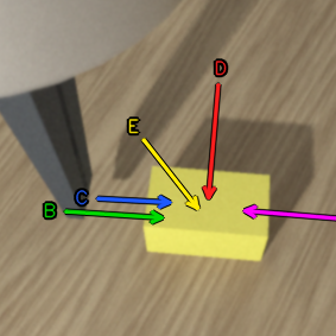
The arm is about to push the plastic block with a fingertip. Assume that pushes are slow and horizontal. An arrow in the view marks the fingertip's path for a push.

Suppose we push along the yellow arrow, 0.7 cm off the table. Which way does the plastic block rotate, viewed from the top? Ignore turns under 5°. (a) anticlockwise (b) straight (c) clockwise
a
